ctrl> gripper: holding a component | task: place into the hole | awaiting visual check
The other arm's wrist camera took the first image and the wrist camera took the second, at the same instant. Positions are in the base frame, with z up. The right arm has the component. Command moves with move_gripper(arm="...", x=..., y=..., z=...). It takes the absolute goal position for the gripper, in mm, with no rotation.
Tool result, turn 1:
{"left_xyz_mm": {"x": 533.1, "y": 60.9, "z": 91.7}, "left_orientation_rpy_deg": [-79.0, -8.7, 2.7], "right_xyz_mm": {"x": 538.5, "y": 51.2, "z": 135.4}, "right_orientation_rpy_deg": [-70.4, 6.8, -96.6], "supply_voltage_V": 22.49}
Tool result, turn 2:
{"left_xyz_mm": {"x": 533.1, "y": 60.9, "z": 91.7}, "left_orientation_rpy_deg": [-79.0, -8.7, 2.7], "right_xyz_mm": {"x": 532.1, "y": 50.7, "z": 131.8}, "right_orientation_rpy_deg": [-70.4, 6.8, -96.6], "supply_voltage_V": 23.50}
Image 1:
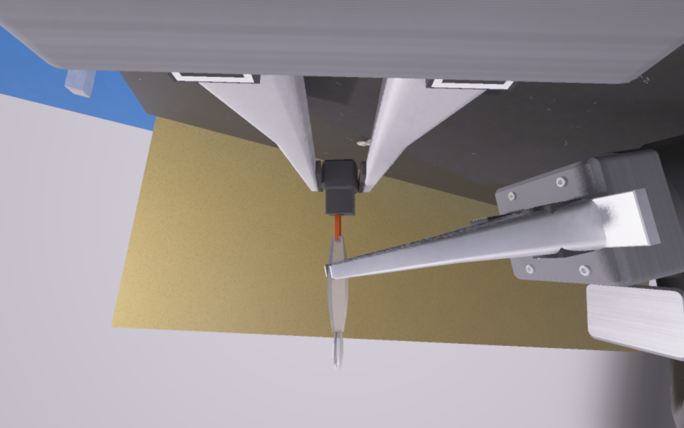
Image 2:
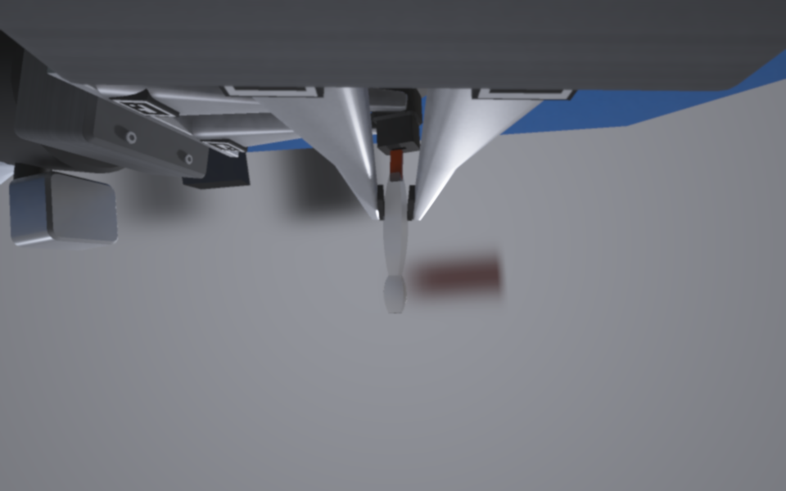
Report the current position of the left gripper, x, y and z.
{"x": 533.1, "y": 60.9, "z": 91.7}
